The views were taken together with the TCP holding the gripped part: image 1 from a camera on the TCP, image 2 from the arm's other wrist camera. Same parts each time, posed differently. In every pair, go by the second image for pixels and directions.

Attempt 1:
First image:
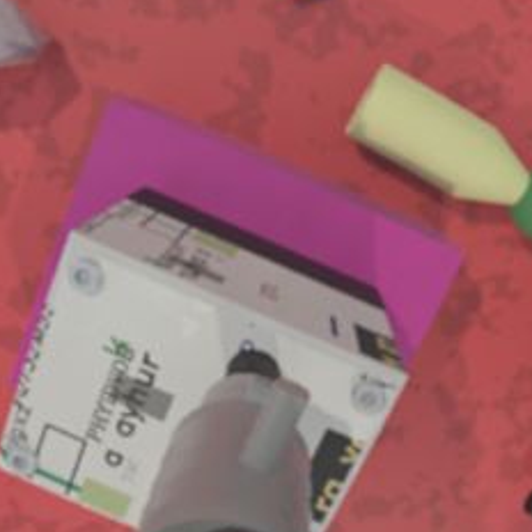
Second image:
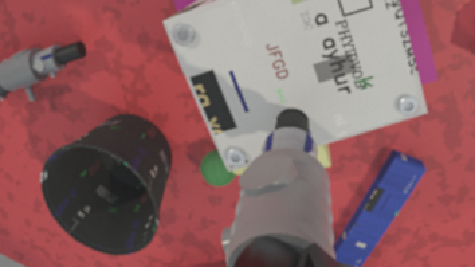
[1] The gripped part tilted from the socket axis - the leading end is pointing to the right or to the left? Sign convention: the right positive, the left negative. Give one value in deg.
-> 0.0
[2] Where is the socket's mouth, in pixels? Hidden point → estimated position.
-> [292, 123]
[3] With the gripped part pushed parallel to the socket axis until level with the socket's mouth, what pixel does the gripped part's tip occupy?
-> [292, 123]

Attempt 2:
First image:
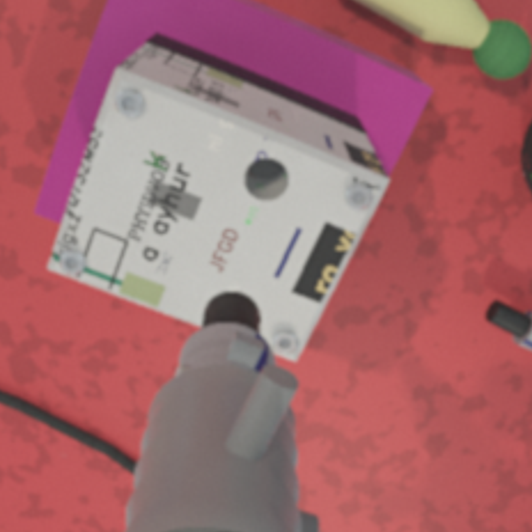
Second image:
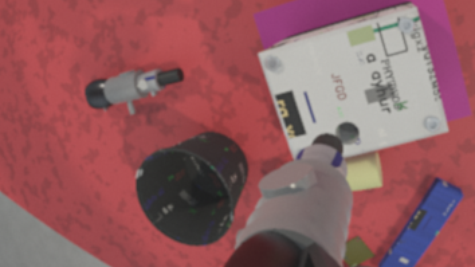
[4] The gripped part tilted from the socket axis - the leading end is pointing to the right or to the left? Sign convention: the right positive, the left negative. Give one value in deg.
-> -0.8
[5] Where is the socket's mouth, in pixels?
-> [347, 133]
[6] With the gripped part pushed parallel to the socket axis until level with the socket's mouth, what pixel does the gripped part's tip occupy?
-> [343, 106]

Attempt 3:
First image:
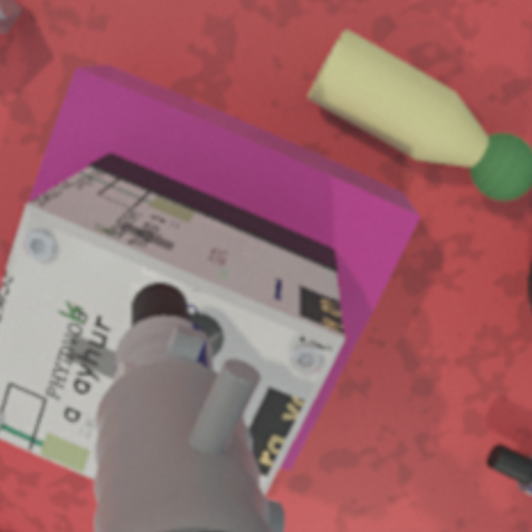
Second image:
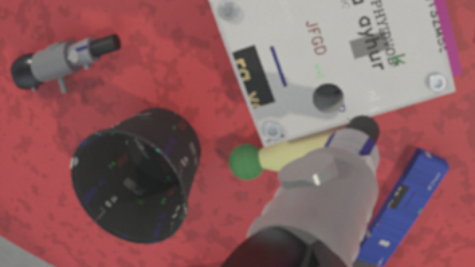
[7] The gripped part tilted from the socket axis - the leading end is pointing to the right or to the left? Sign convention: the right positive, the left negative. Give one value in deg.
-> 15.3
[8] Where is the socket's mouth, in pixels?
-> [328, 98]
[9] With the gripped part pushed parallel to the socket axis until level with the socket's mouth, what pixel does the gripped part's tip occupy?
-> [361, 114]

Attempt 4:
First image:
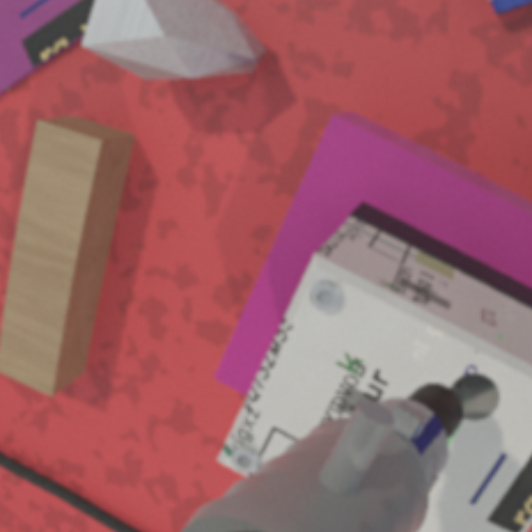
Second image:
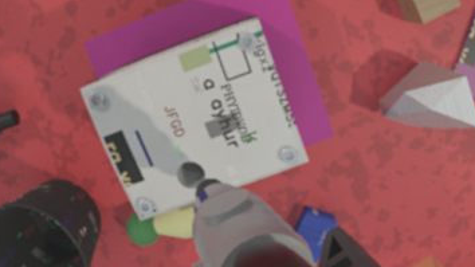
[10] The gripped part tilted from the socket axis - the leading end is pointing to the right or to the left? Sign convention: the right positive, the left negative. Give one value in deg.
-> -10.7
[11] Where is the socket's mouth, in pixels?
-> [191, 175]
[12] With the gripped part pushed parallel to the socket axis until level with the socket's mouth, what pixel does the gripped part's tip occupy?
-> [214, 172]

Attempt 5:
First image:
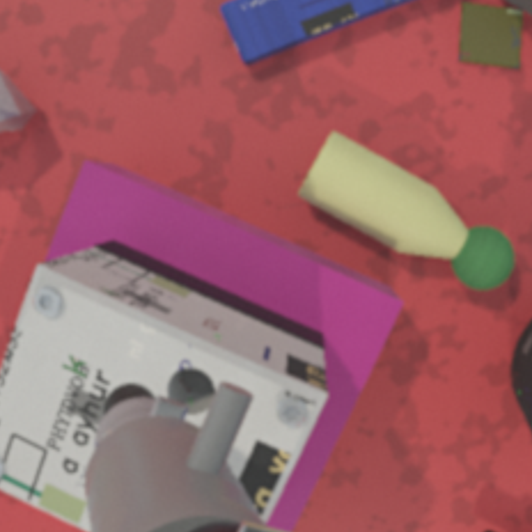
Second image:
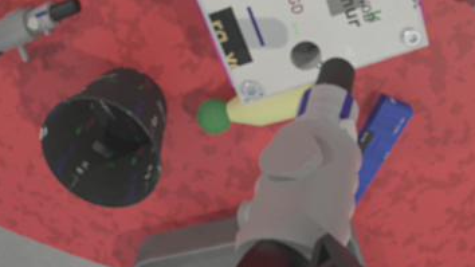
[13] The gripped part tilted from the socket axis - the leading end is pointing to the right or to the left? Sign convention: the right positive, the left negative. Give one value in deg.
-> 17.8
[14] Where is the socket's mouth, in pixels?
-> [305, 55]
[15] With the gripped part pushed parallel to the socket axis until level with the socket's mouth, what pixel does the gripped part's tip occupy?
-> [329, 45]

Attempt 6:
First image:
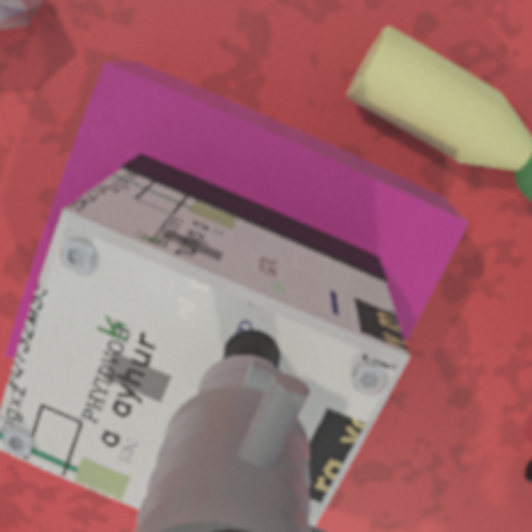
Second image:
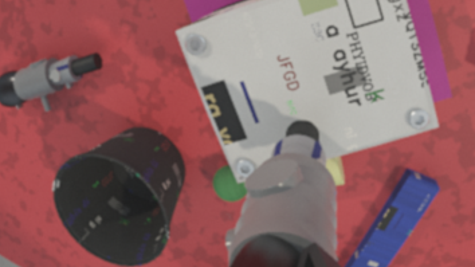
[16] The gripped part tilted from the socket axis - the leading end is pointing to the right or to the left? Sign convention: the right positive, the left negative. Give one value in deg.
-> 0.0
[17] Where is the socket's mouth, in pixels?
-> [302, 135]
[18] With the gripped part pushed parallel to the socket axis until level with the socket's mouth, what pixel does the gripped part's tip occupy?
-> [302, 135]
